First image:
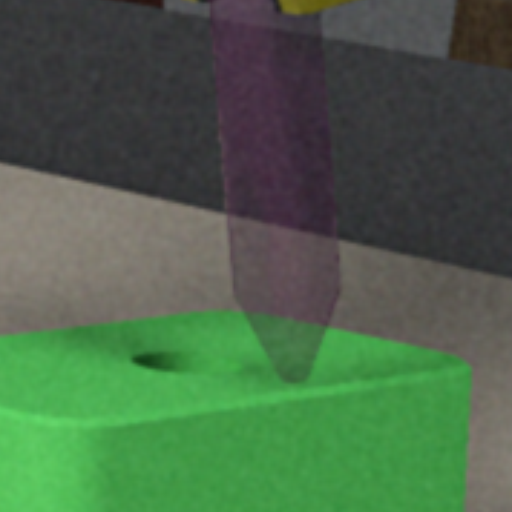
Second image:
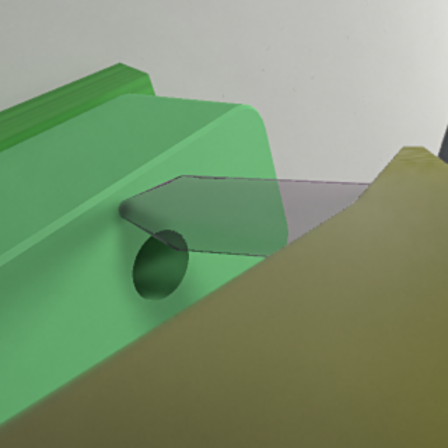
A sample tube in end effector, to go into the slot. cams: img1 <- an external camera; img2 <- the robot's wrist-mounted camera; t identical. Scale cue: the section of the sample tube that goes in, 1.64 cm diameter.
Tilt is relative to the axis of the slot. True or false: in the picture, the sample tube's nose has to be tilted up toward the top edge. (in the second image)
True

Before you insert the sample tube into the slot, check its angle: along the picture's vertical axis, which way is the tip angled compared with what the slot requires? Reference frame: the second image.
Down

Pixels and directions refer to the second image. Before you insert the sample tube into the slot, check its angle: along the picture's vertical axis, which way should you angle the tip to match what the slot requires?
Up

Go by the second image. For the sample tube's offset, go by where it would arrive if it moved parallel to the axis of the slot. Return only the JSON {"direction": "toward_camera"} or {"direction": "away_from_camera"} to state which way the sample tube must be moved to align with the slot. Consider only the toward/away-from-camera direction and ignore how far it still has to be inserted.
{"direction": "away_from_camera"}

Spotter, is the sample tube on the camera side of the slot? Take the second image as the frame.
Yes

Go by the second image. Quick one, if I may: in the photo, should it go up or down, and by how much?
Down, 10.7 mm

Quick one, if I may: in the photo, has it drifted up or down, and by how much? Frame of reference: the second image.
Up, 10.7 mm

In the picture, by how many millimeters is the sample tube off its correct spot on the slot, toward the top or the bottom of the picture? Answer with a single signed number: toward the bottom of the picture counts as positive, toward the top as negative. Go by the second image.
-10.7 mm

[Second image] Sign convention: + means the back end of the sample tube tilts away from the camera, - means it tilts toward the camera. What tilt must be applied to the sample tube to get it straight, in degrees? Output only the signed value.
-7
